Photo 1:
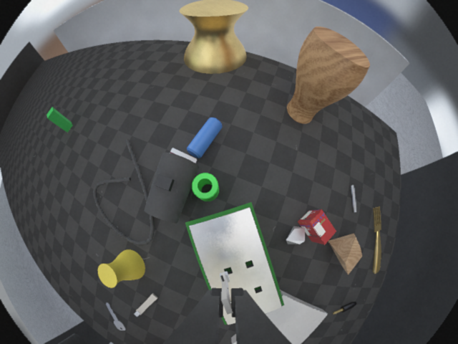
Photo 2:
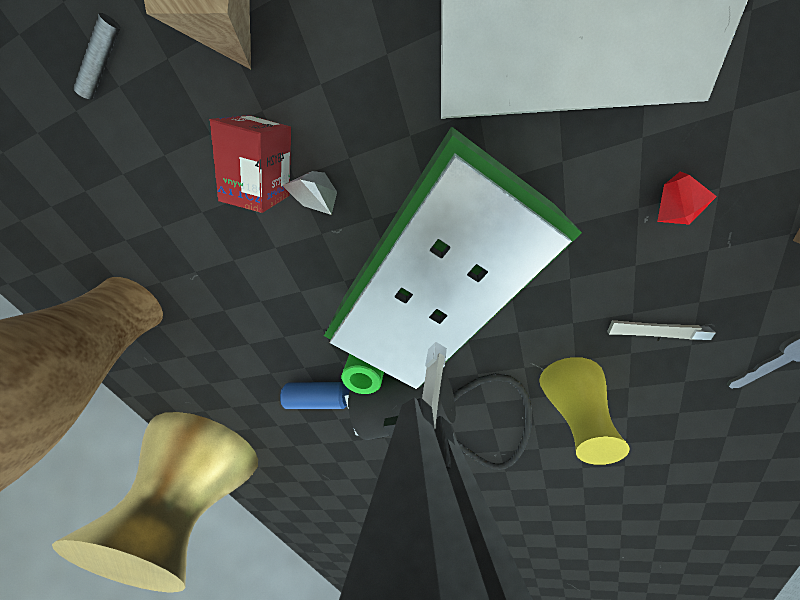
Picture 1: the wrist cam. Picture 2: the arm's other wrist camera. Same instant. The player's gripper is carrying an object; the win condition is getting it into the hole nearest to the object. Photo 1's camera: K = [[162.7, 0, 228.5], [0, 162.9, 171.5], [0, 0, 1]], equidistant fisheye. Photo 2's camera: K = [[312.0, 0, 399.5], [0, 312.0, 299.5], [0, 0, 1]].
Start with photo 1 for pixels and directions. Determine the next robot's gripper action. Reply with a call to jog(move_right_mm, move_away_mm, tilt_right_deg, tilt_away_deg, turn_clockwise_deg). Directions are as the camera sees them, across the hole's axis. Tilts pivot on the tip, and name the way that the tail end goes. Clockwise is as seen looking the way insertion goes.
jog(3.2, 2.5, -1, 4, -1)
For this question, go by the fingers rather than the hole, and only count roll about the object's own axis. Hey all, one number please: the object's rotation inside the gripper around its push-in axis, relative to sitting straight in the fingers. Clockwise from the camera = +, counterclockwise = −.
-17°
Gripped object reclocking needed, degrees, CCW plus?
-17°
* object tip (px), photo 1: (224, 275)
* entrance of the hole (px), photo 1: (228, 271)
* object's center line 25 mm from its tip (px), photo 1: (225, 286)
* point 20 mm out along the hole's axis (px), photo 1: (229, 279)
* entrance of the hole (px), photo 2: (438, 316)
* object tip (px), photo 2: (437, 348)
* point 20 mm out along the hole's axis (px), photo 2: (436, 346)
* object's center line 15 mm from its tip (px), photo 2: (433, 376)
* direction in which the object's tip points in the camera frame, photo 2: [0.20, -0.57, 0.80]
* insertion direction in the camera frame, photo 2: [0.13, -0.54, 0.83]
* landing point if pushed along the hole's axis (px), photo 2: (438, 323)
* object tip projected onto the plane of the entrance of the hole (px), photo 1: (224, 268)
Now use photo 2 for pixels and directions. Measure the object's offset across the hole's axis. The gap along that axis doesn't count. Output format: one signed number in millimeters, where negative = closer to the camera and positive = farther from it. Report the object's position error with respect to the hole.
4.1
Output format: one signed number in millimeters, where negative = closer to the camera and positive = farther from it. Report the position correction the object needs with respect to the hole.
-4.1
